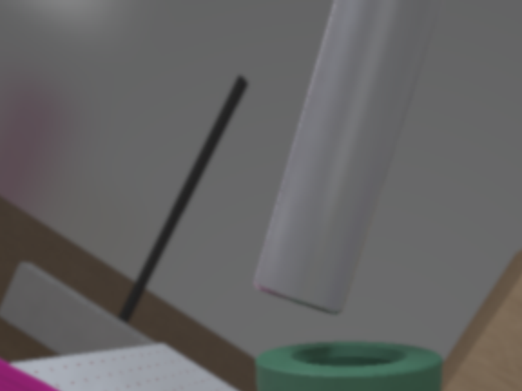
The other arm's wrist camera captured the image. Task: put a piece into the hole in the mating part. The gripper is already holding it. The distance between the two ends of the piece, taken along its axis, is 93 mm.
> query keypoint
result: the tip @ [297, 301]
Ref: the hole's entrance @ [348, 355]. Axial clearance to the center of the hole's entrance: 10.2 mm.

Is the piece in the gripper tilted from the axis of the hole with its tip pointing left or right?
left
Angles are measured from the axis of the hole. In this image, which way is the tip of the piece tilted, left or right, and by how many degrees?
Left, 19 degrees
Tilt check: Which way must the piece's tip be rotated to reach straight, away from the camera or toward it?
The tip must be rotated 3° away from the camera.
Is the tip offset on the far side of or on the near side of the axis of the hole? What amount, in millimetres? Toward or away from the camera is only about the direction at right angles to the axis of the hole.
far side, 4.2 mm
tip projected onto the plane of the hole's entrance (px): [298, 352]
